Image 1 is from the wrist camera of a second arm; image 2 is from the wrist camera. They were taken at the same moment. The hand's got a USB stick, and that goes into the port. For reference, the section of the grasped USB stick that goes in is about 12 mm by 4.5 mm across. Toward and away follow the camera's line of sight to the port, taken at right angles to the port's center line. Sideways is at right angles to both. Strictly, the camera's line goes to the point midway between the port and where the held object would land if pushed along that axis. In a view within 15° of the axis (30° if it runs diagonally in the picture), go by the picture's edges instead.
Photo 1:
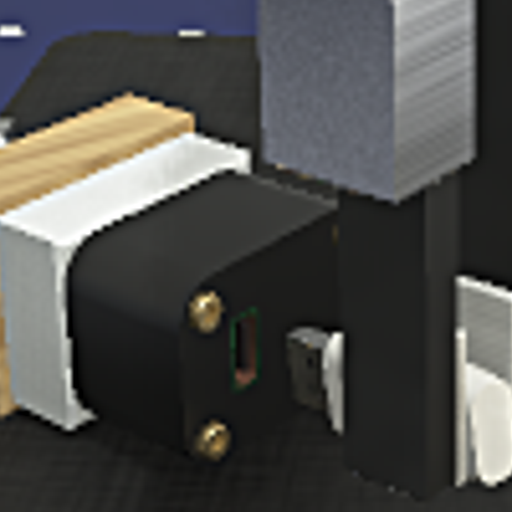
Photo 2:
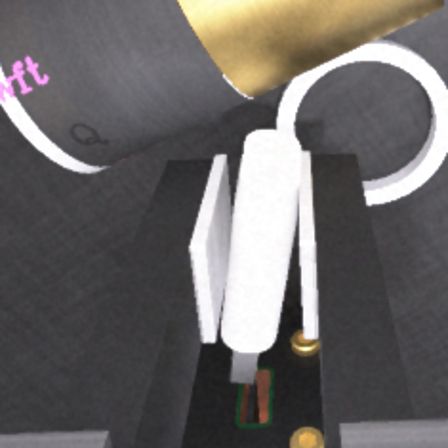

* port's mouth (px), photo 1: (245, 350)
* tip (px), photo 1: (300, 363)
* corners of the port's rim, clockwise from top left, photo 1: (233, 322), (254, 311), (257, 376), (237, 388)
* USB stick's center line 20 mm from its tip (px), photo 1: (381, 392)
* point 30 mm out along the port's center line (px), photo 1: (389, 406)
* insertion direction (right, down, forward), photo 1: [-0.80, -0.13, 0.59]
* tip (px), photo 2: (244, 354)
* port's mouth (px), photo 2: (255, 395)
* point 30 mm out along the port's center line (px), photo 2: (244, 267)
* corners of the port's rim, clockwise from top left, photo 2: (245, 370), (270, 370), (267, 423), (239, 424)
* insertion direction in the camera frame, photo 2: [0.04, 0.93, 0.36]
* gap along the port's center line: 11 mm
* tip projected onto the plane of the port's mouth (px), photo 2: (248, 398)
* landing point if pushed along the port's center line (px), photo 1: (251, 344)
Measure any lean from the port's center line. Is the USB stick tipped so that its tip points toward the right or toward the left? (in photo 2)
Its tip points toward the left.
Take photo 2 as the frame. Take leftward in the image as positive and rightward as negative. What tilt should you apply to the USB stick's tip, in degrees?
-9°
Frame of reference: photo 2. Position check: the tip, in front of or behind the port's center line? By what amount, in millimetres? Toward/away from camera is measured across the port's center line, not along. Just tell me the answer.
0 mm
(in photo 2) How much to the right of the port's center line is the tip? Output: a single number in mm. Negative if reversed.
-1
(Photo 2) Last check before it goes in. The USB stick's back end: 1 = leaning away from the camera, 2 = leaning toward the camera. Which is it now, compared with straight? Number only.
2
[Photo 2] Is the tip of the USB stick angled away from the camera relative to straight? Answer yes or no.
yes
